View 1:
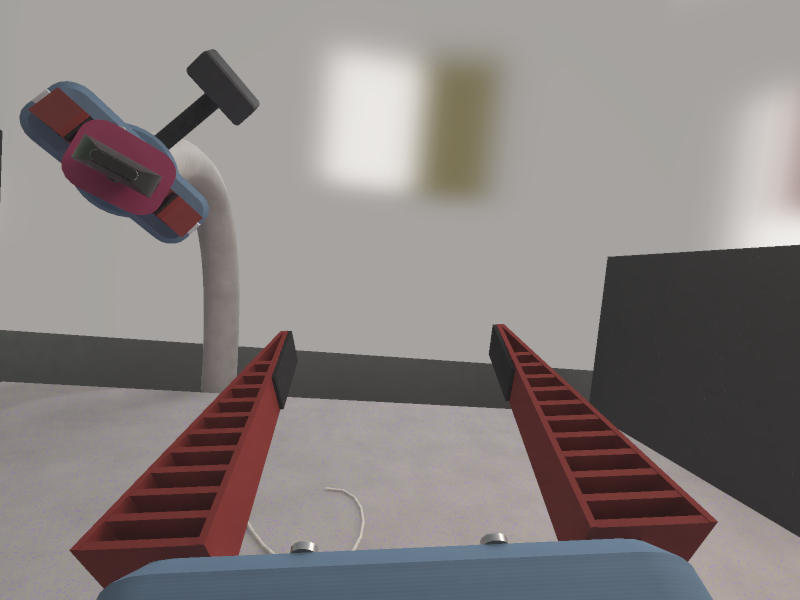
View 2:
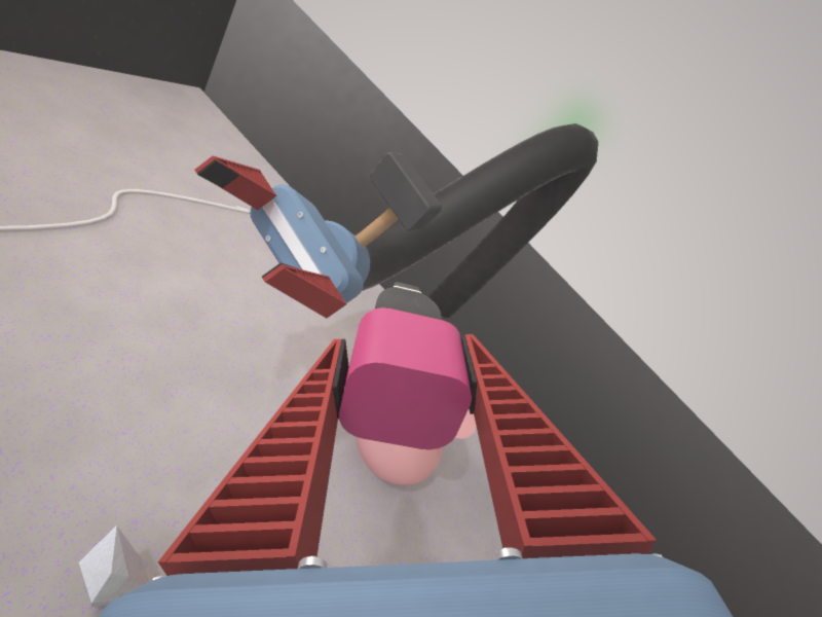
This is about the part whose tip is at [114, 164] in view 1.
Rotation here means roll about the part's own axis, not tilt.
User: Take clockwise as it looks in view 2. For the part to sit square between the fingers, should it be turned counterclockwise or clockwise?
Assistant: counterclockwise
